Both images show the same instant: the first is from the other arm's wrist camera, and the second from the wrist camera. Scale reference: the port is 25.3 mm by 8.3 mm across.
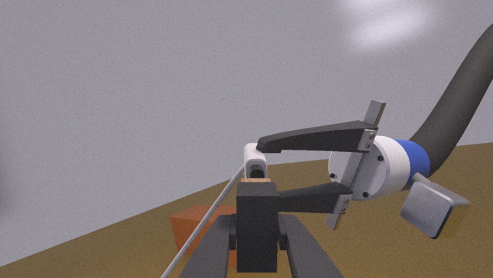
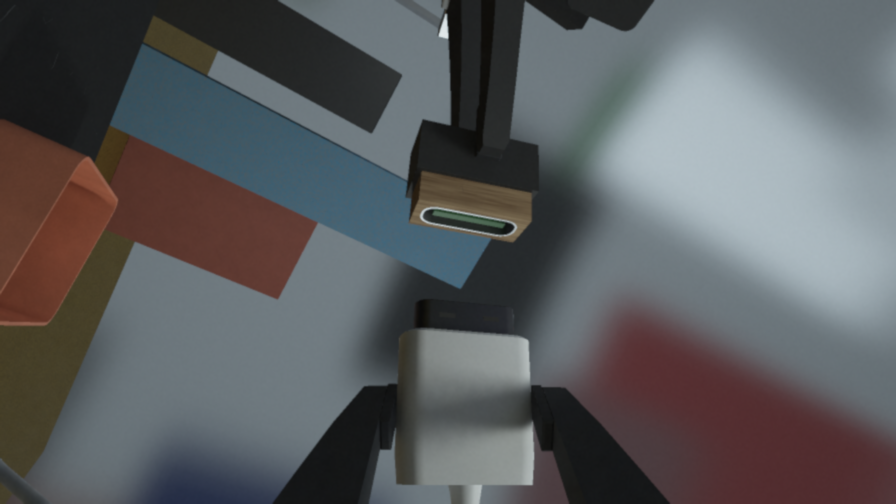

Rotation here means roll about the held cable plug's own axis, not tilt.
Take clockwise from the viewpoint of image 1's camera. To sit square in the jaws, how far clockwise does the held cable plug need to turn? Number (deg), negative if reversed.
17
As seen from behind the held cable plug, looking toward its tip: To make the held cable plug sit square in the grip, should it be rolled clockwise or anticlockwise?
Anticlockwise
